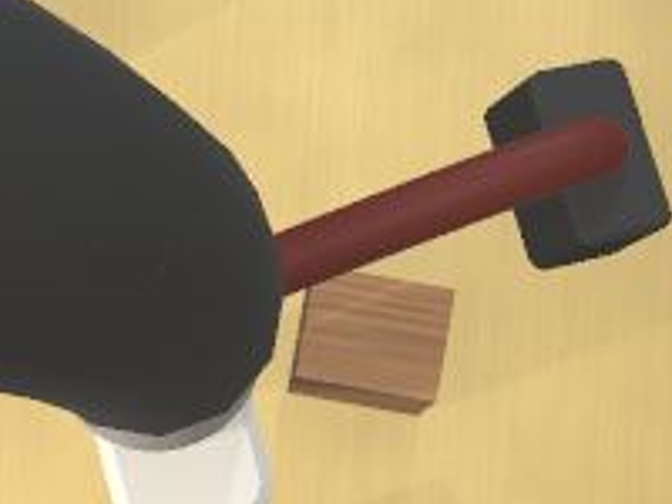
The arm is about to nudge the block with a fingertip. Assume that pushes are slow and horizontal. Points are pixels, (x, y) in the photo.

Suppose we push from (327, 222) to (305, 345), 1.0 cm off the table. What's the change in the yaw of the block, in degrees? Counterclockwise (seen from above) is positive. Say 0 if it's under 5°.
58

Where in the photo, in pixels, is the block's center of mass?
(368, 343)

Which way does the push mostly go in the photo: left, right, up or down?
down
